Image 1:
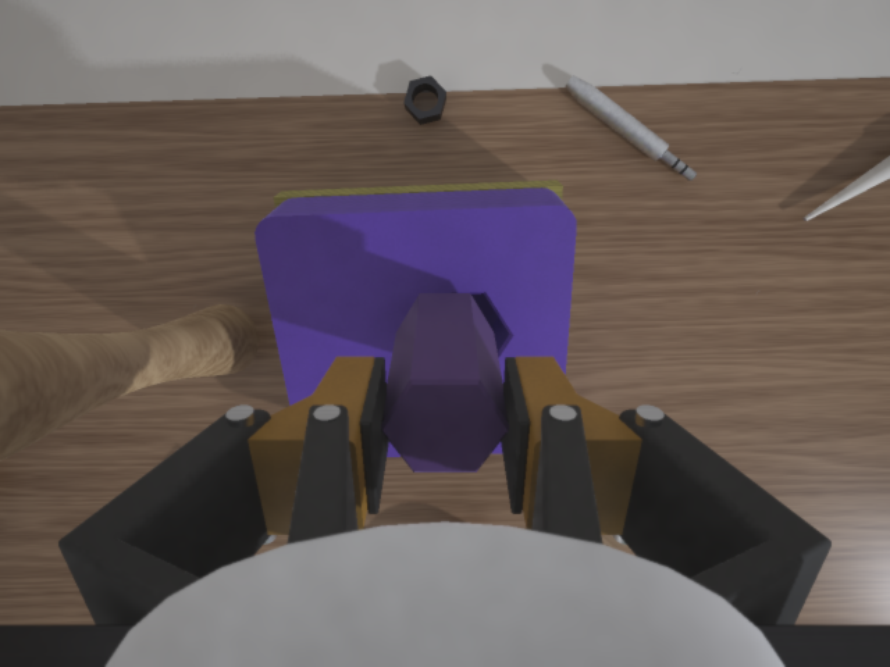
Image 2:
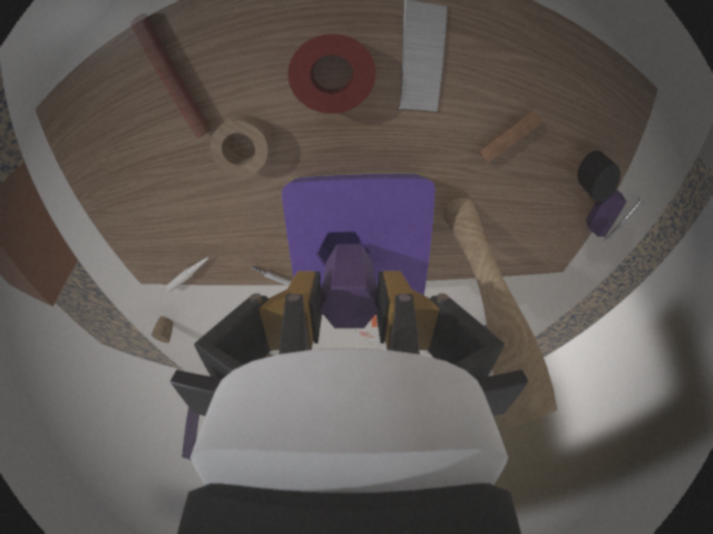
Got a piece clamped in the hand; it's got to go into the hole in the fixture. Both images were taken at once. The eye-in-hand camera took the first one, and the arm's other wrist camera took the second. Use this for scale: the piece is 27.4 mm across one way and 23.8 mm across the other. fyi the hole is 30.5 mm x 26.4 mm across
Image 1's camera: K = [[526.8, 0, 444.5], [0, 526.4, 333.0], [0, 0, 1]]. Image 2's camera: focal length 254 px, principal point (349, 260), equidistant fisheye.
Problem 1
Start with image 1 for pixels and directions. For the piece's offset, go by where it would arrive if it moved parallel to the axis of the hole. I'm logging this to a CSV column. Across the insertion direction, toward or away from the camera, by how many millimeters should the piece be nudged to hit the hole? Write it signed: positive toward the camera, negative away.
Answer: -4.0
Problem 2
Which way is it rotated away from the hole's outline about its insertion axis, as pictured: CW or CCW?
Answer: CW
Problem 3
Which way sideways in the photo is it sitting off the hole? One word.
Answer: left
